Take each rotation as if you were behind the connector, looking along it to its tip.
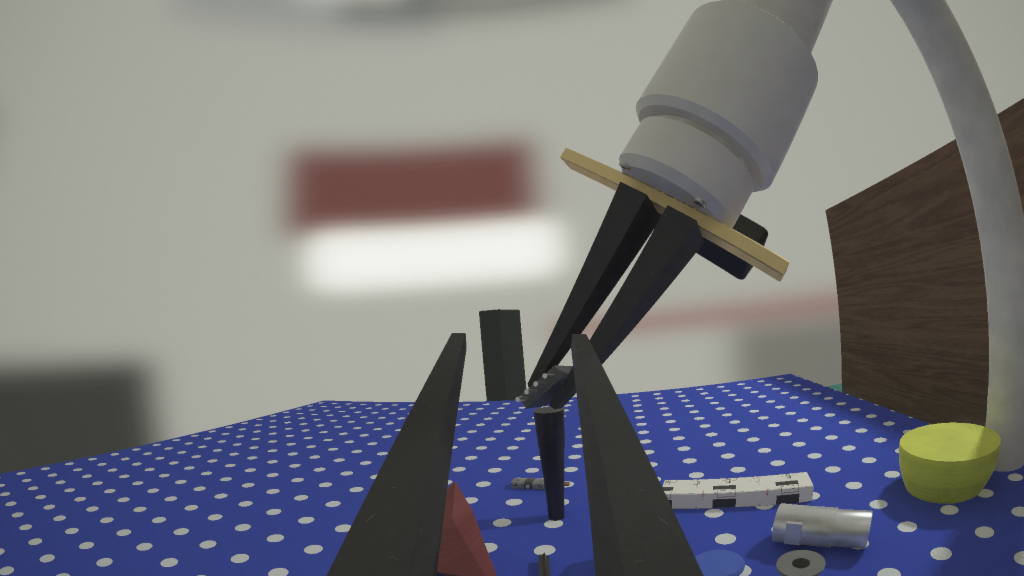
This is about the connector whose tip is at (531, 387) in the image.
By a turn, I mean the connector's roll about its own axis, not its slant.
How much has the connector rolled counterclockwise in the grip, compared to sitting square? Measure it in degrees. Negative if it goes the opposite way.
15
